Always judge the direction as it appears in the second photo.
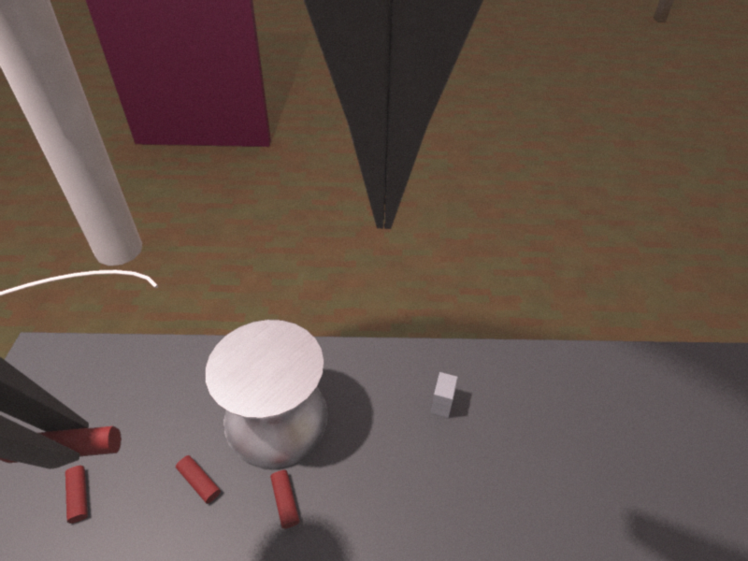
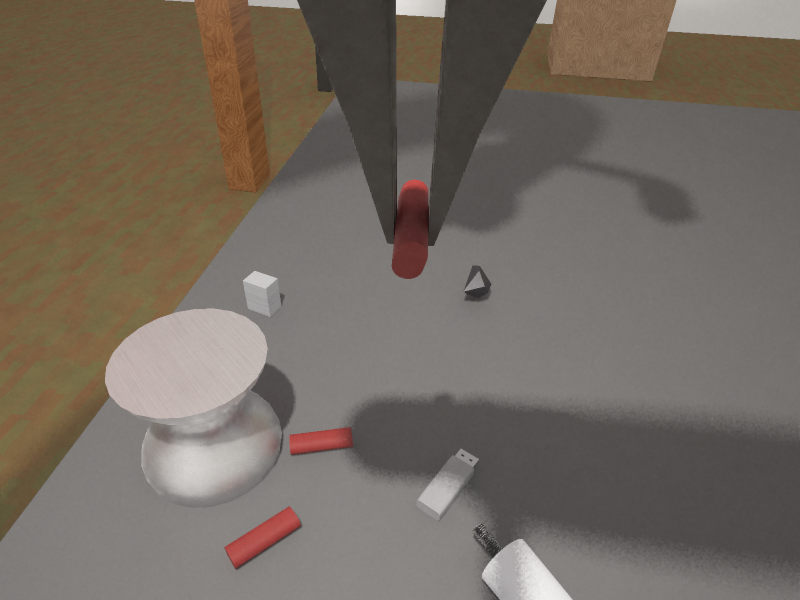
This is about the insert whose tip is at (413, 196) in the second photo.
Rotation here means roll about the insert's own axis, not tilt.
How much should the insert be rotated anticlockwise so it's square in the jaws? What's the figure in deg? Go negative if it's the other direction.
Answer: 15
